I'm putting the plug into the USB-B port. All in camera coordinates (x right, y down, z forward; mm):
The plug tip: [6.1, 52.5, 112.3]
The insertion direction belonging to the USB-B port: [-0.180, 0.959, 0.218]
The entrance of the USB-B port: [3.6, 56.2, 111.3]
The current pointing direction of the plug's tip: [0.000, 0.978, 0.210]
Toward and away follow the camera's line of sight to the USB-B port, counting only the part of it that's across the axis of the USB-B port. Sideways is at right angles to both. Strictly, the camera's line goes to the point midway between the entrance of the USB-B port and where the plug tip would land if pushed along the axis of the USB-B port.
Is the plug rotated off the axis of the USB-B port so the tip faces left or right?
Right

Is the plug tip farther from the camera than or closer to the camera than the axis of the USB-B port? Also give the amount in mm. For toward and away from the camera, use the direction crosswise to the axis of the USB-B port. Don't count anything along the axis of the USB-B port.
2.1 mm farther

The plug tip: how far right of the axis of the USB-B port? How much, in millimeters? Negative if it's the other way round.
+1.5
